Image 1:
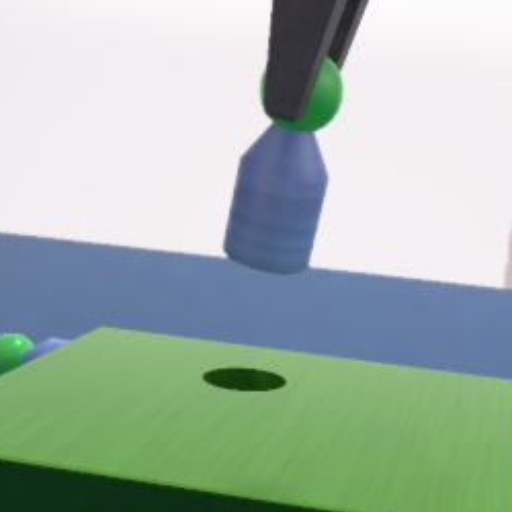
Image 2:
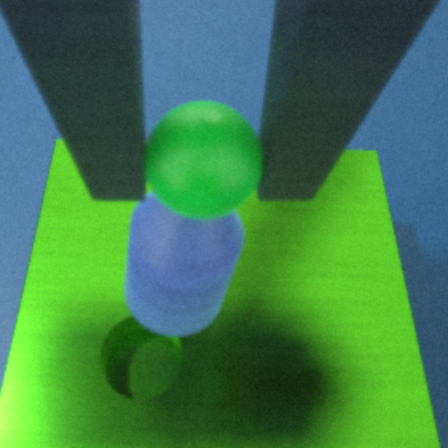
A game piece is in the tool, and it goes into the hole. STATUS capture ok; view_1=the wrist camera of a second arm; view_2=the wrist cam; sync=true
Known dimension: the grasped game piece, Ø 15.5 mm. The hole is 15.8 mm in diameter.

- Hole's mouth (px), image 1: (244,379)
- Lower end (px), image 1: (265,258)
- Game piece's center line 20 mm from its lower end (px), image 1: (289,147)
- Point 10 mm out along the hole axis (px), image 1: (248,327)
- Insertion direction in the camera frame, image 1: [-0.08, 0.97, 0.23]
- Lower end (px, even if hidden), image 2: (173,290)
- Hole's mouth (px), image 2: (141,355)
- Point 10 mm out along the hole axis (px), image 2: (138,339)
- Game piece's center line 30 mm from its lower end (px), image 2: (203,158)
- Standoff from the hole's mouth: 2.4 cm
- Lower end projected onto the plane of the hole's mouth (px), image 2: (173,336)
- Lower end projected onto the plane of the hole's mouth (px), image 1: (255,390)
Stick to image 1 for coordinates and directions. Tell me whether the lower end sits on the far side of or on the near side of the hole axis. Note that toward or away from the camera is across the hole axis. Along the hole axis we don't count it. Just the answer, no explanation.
Near side
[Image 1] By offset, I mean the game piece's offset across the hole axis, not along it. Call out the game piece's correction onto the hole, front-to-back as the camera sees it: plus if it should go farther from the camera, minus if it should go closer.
+7 mm
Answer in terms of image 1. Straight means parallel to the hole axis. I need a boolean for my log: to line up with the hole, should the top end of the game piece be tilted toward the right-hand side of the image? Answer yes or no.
no
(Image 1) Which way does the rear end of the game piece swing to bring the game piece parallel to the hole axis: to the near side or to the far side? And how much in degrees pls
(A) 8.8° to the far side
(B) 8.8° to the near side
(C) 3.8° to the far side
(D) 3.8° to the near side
A
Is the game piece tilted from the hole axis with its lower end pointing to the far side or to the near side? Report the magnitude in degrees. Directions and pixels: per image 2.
Near side, 8.6°
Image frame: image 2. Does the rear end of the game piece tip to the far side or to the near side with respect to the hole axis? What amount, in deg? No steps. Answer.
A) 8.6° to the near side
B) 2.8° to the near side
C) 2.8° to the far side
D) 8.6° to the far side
D
